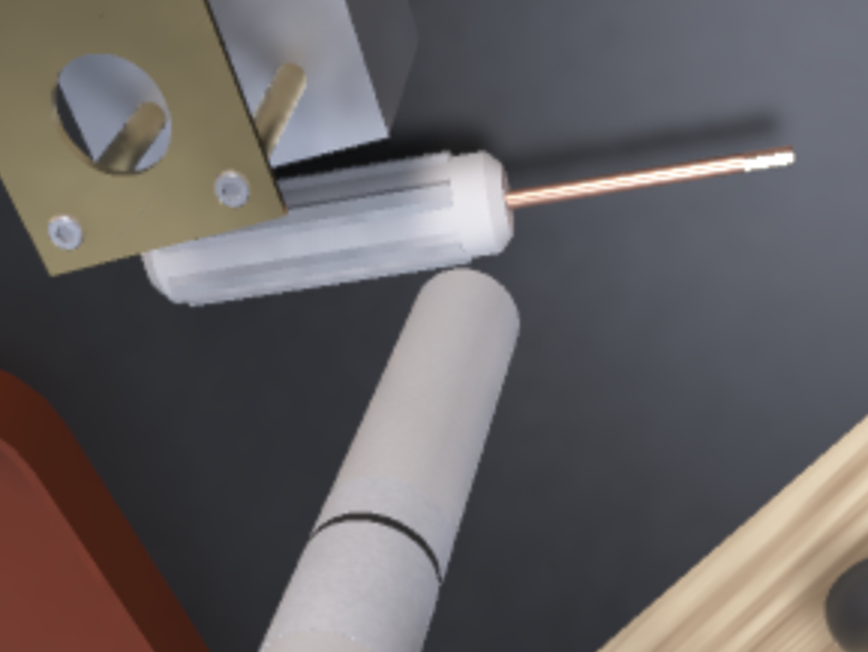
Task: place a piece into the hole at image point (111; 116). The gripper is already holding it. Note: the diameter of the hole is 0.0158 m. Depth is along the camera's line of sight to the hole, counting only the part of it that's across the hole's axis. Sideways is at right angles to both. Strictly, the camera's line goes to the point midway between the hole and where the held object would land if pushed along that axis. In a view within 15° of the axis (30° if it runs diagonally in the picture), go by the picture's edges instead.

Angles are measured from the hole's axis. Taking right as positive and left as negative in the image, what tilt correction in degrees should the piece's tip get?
-4.8°
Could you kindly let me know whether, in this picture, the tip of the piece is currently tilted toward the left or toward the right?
The tip is tilted toward the right.
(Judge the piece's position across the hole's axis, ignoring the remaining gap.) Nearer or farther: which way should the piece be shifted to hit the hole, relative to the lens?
Nearer
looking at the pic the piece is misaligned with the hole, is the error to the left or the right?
to the right
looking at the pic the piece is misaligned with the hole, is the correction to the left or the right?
to the left
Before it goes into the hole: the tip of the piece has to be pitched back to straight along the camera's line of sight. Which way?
Away from the lens
